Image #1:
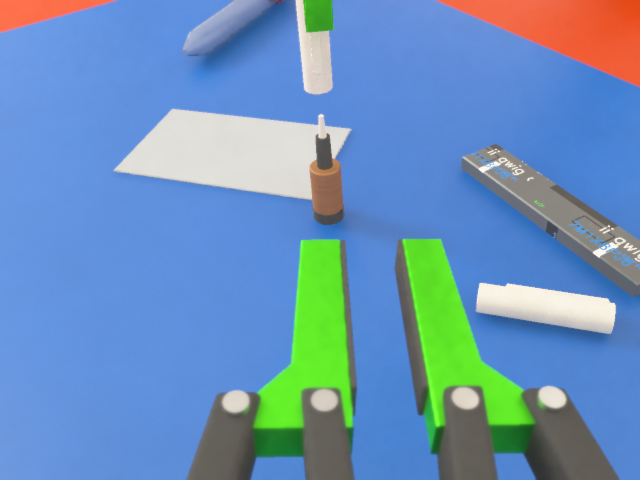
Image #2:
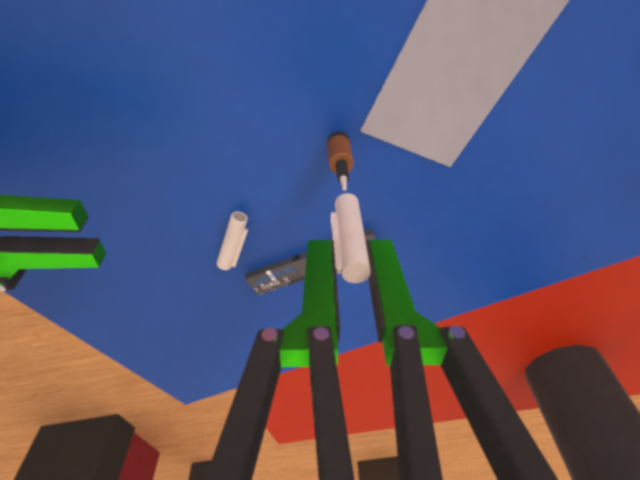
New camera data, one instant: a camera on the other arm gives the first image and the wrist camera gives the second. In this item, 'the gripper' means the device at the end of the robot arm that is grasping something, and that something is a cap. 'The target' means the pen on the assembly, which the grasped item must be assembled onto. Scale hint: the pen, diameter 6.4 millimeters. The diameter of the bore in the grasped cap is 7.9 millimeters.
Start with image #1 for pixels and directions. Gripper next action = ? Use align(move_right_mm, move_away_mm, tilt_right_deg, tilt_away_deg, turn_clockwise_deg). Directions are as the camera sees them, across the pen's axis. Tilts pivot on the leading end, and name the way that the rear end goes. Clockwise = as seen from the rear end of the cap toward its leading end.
align(0.1, 0.0, 0, 0, 0)
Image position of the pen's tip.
(320, 115)
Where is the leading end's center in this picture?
(318, 88)
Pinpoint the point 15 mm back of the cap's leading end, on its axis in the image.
(315, 49)
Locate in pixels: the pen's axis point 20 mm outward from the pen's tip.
(317, 67)
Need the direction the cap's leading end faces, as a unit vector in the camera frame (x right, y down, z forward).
[0.07, 0.76, 0.65]
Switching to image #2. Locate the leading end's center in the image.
(346, 202)
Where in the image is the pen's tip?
(344, 188)
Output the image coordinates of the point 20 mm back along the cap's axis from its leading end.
(350, 230)
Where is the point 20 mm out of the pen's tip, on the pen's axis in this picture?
(348, 214)
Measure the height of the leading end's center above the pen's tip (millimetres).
11.7
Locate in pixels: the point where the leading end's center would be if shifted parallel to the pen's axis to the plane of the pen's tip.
(344, 188)
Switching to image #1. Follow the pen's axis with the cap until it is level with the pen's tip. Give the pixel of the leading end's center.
(320, 115)
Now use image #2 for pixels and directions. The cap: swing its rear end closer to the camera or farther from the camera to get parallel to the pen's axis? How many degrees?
0 degrees
